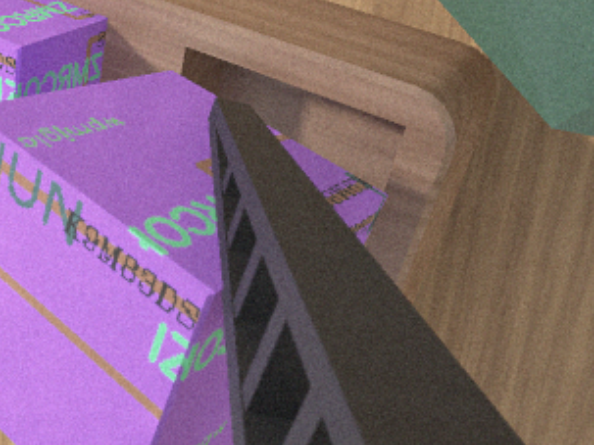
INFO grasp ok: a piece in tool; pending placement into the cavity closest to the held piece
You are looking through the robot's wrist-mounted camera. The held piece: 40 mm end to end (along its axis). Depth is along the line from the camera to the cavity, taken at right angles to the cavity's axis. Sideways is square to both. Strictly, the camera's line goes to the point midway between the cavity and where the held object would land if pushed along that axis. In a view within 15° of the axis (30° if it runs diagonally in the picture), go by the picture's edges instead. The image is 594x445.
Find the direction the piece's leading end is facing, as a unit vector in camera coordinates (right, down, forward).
[0.64, -0.20, 0.74]
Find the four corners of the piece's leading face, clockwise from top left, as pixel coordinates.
[175, 74], [384, 195], [287, 396], [117, 263]
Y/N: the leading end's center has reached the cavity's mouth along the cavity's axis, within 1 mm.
No
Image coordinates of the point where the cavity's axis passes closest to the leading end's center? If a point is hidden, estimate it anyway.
[215, 226]
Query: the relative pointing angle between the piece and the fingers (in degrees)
41.8°
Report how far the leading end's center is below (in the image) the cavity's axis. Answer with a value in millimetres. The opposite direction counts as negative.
3
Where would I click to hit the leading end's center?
[231, 234]
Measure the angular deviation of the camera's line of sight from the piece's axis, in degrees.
38.5°
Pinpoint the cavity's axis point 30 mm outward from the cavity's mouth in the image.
[171, 262]
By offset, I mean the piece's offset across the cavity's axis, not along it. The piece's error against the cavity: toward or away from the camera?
Toward
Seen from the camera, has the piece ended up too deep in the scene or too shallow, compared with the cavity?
Too shallow
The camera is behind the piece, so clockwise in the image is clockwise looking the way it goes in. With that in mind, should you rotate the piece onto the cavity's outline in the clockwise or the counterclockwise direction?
Rotate it in the counterclockwise direction.
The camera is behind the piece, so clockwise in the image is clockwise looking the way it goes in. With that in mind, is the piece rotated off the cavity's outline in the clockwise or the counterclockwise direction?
It's rotated off in the clockwise direction.
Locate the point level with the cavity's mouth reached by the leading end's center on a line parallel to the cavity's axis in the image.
[277, 194]
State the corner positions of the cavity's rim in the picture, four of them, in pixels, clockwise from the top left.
[185, 46], [406, 126], [338, 325], [153, 232]
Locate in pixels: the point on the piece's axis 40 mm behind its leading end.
[38, 327]
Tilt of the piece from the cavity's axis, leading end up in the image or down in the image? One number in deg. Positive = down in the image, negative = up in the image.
9.4
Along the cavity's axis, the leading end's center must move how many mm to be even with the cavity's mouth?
17 mm
